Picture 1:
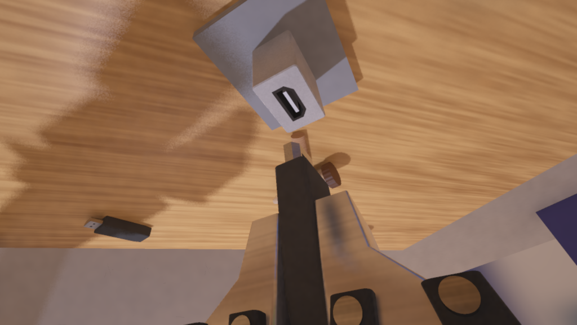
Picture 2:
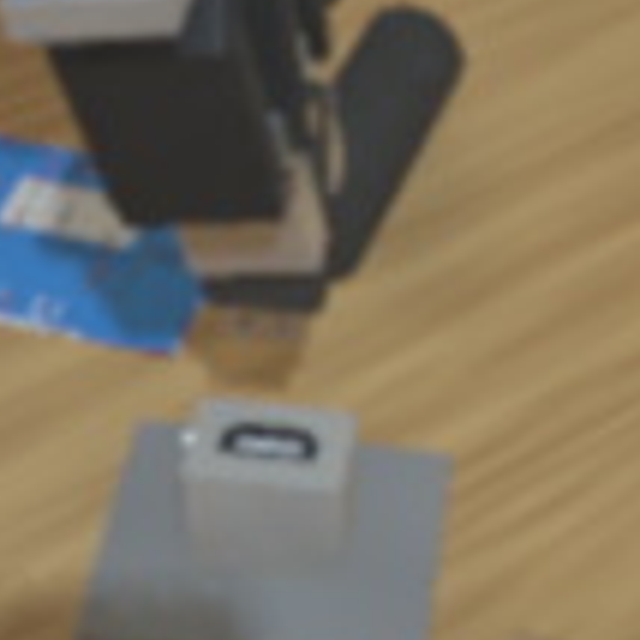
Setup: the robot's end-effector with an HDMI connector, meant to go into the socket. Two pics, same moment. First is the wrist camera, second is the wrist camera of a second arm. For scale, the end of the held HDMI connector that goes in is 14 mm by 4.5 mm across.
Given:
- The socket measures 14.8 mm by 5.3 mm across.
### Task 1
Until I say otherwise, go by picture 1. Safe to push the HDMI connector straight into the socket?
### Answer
Yes. It's lined up and straight, so guide it straight in.

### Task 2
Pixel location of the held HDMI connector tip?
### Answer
(299, 153)

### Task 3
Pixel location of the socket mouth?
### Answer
(291, 103)

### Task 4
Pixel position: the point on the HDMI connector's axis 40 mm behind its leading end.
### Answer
(321, 288)

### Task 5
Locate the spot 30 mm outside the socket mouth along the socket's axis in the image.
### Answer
(301, 164)

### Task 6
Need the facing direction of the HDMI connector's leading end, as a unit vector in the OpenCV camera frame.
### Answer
[-0.10, -0.79, 0.61]

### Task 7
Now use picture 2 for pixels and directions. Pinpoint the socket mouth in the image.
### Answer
(269, 441)

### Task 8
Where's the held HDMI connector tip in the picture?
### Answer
(267, 333)

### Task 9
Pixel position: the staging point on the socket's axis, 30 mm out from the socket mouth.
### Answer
(266, 312)

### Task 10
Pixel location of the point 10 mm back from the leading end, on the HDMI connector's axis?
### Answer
(266, 287)

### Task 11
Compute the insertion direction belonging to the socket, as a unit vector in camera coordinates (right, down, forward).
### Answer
[-0.05, 0.70, 0.71]

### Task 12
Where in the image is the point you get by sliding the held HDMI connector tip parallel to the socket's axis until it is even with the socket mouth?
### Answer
(269, 441)

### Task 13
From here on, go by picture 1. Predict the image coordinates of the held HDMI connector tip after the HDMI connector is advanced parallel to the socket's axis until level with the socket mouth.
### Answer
(291, 103)
